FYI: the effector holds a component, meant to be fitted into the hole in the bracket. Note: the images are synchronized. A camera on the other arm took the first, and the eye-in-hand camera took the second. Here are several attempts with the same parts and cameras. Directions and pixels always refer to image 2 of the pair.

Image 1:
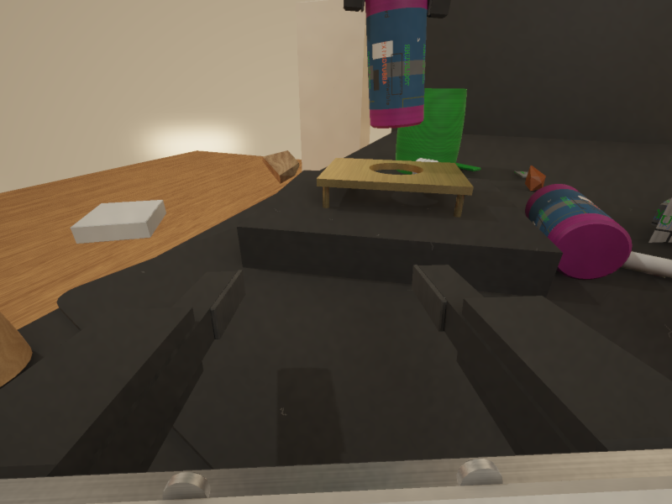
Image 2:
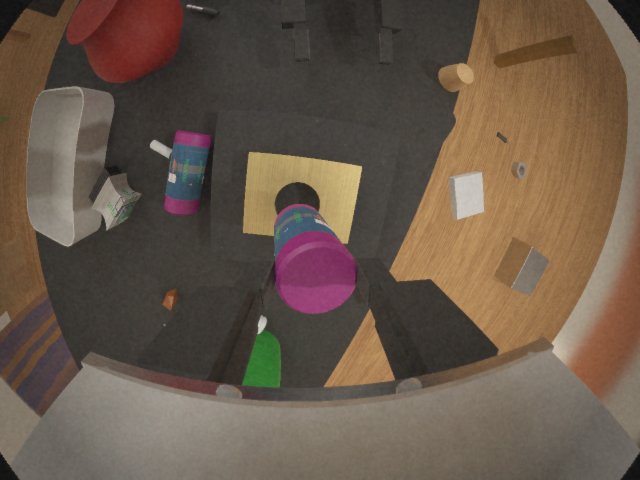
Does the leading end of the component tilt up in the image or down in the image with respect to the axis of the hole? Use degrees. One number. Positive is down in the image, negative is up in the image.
0

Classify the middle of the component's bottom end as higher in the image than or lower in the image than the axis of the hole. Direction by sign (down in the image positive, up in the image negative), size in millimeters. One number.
12.9

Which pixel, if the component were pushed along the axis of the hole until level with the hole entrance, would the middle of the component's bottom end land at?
(298, 217)

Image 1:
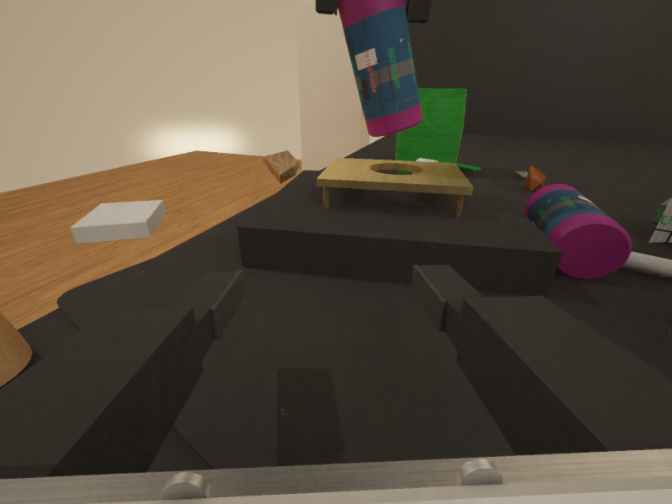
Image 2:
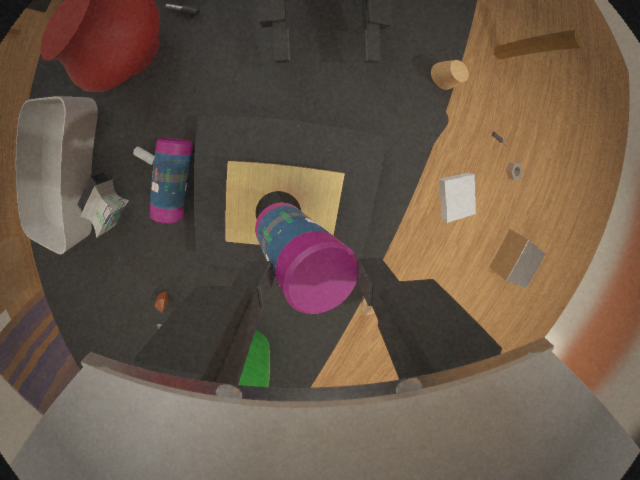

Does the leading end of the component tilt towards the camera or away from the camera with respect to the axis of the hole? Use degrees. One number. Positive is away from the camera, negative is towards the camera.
5

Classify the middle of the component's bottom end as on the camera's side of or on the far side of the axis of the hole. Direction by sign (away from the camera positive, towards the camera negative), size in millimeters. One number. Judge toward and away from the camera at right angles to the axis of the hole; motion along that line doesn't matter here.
1.5

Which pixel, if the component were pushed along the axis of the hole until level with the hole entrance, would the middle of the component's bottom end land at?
(281, 215)

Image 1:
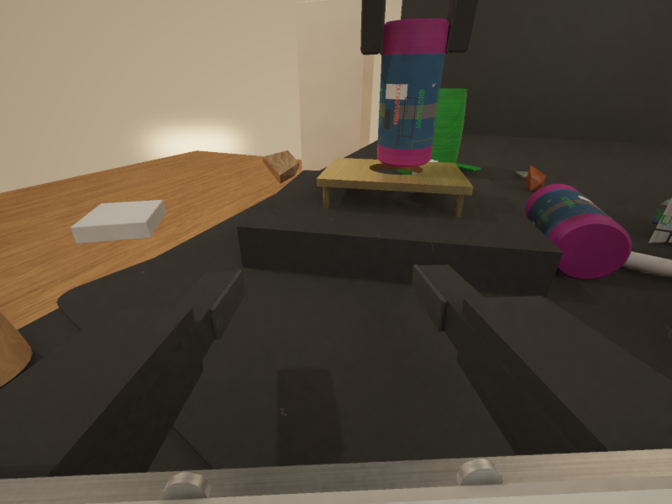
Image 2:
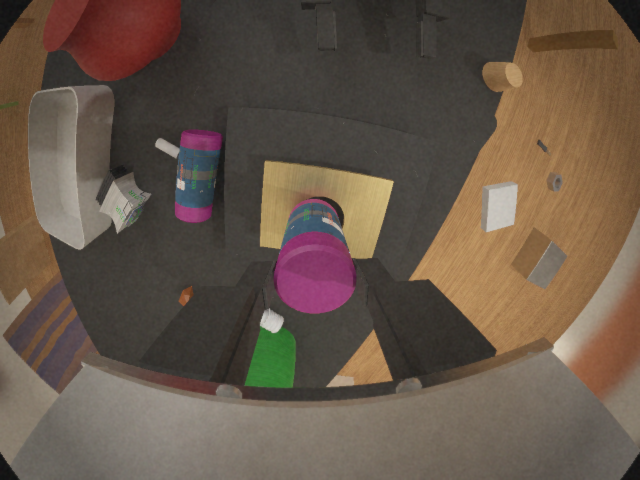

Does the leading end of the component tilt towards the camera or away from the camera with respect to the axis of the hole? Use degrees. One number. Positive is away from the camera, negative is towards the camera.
4

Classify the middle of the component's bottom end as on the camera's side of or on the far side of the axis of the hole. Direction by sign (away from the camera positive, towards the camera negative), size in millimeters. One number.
-0.7

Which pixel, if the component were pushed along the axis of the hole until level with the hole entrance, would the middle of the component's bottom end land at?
(313, 219)

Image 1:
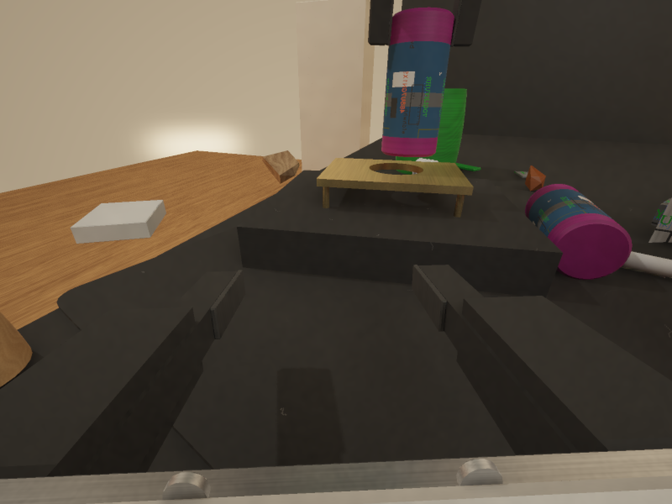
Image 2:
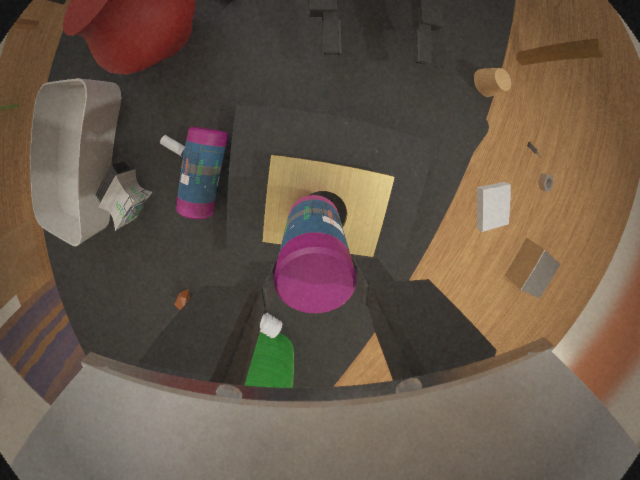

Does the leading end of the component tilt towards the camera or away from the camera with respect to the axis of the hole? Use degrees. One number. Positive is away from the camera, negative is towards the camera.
-3

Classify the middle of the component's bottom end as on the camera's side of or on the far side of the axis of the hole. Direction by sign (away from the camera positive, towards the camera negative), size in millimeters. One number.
-1.3

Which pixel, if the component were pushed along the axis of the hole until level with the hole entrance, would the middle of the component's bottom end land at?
(313, 214)
